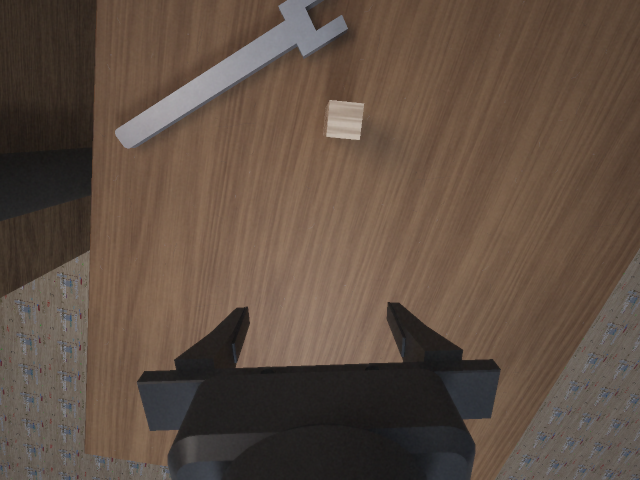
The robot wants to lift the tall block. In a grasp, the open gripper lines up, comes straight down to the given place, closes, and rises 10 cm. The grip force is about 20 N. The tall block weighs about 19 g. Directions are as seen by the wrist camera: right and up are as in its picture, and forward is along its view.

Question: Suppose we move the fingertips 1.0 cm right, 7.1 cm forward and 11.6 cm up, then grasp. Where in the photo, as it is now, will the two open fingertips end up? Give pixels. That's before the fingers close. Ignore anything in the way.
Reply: (285, 132) and (380, 130)

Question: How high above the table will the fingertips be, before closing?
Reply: 3.3 cm

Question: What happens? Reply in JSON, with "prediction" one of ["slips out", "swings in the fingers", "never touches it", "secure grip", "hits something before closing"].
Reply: {"prediction": "secure grip"}

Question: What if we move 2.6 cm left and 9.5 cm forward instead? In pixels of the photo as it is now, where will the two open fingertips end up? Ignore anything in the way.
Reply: (242, 287) and (329, 284)

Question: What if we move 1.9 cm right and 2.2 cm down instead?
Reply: (286, 357) and (423, 353)
